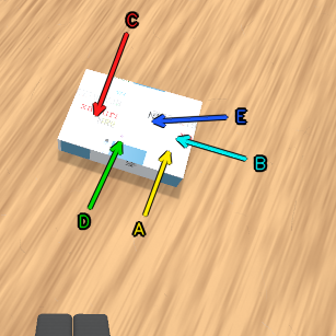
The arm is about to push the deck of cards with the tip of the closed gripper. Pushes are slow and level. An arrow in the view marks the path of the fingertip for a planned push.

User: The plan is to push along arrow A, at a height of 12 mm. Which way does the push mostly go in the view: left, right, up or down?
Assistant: up

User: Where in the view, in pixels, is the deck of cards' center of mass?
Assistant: (129, 126)

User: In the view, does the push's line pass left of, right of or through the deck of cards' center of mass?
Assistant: Right of it

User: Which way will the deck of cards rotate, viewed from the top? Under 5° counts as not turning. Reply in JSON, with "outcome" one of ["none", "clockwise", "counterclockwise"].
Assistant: {"outcome": "counterclockwise"}
